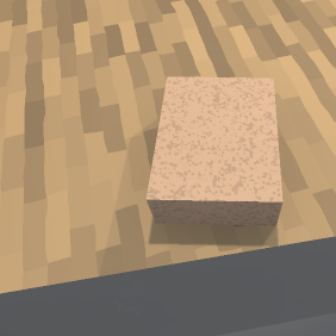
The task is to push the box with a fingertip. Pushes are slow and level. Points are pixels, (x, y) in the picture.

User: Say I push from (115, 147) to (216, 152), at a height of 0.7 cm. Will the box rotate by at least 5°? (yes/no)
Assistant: no
